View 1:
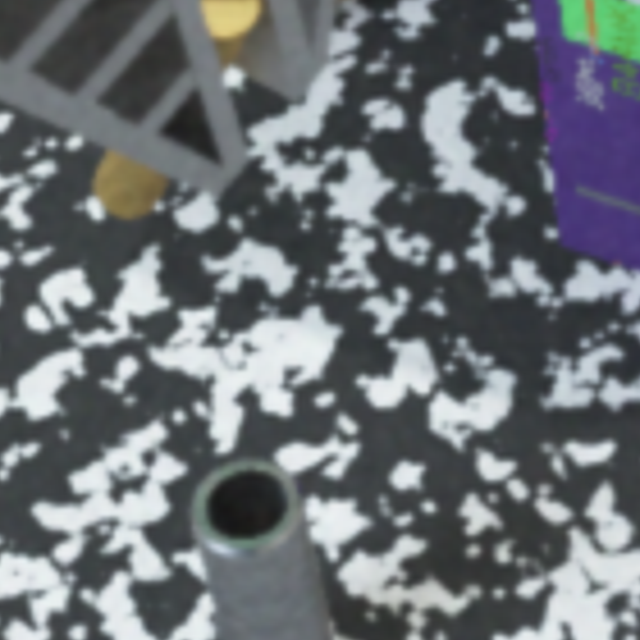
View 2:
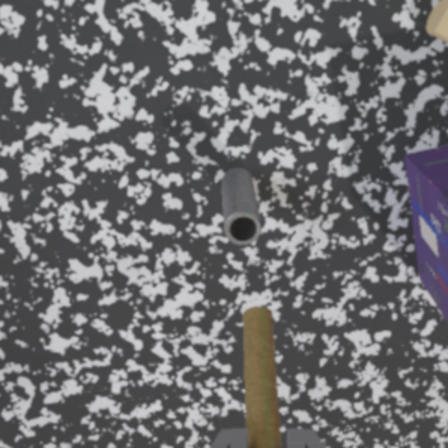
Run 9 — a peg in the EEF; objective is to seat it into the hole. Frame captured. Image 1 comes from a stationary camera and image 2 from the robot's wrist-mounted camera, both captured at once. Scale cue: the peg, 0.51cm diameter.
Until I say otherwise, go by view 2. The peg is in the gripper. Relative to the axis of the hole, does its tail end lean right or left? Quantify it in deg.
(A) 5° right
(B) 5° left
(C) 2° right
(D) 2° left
B
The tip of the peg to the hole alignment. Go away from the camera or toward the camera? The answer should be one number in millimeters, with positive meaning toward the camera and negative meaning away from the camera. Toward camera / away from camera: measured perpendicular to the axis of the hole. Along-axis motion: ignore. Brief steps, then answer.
View 2: tip at x=257, y=314, hole at x=243, y=229
View 1: tip at x=127, y=186, hole at x=246, y=504
Let g be the gap along the axis, d the offset away from view 2's camera, and s the offset to the right in view 2
s ≈ 0.6 mm
In view 2 it looks 14.4 mm out along the axis: 0.47 g + 0.88 d = 14.4
In view 1 it looks 25.2 mm out along the axis: 0.55 g - 0.57 d + 0.61 s = 25.2
Solving: g = 40.0 mm, d = -5.0 mm
Final answer: -5.0
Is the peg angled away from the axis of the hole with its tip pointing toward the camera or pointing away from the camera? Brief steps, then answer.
If it were straight, the peg would be seen about 36° from end-on
It's seen about 61° from end-on
Its tail end leans 61 - 36 = 25° away from the camera, so its tip points toward the camera
Final answer: Toward
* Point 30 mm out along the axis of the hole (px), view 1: x=198, y=294
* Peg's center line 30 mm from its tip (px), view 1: x=200, y=42
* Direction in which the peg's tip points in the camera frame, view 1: [-0.36, 0.40, 0.84]
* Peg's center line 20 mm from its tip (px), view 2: x=263, y=443
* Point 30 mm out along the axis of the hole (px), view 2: x=252, y=304
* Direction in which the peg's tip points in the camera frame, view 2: [-0.06, -0.63, 0.77]
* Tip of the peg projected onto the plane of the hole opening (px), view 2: x=243, y=209
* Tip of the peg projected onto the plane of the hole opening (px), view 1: x=197, y=474
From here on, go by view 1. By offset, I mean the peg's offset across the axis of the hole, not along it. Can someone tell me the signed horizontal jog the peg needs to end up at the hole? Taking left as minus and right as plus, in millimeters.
+3.3 mm
